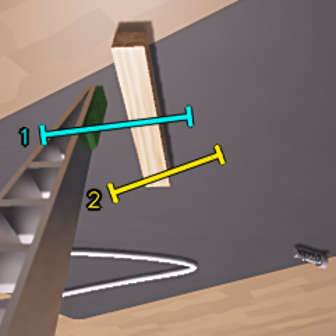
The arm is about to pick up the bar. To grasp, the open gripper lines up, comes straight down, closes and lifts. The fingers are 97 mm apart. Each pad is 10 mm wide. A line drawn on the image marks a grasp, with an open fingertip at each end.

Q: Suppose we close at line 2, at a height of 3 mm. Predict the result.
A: It slips out as the fingers close.
